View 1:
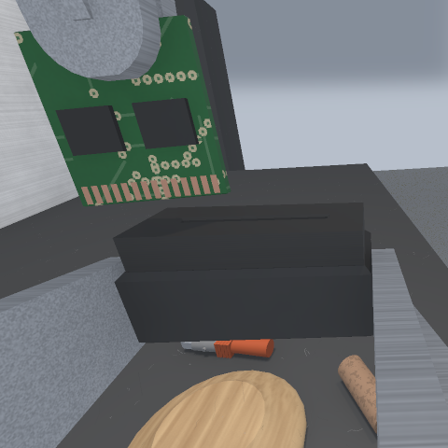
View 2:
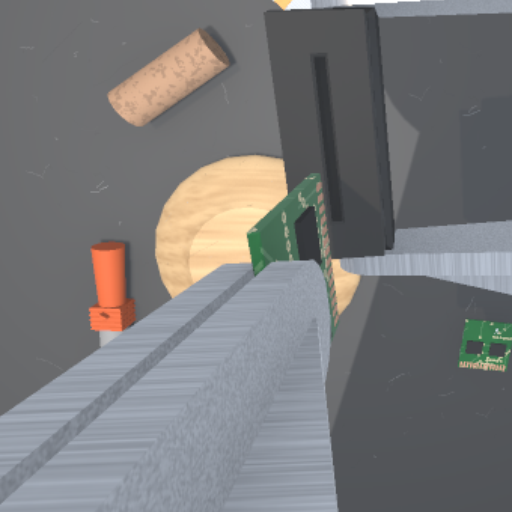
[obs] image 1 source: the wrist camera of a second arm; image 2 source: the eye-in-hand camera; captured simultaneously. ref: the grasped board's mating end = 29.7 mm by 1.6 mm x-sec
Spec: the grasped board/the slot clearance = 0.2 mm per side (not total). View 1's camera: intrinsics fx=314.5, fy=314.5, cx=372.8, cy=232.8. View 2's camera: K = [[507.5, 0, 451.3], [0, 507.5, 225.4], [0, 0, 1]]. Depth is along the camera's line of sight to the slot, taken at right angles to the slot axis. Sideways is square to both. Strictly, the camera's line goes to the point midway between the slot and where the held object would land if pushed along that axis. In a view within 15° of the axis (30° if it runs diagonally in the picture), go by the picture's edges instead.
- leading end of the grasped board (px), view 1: (157, 199)
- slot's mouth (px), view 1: (253, 218)
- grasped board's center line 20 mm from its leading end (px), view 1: (124, 93)
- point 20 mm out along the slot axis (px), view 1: (234, 113)
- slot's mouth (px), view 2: (328, 142)
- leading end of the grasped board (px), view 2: (326, 251)
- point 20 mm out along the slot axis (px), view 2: (307, 157)
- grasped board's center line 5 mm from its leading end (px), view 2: (319, 261)
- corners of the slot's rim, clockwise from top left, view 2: (313, 56), (324, 55), (342, 221), (331, 222)
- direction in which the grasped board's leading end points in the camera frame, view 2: [-0.01, -0.33, 0.94]
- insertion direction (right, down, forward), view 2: [-0.09, -0.26, 0.96]
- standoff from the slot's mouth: 4 mm
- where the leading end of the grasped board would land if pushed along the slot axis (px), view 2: (329, 244)
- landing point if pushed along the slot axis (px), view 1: (163, 217)
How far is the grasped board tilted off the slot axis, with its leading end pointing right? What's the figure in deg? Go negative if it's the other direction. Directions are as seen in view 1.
+1
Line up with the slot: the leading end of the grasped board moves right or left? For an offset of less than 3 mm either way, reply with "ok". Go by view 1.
right
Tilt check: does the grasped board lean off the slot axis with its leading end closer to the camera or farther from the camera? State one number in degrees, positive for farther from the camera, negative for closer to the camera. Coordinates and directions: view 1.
-6
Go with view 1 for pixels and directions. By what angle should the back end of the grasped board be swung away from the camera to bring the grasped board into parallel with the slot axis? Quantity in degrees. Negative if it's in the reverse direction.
-6
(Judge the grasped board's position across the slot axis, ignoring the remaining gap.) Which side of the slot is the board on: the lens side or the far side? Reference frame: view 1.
the far side
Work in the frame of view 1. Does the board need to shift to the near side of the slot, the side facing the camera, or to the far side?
near
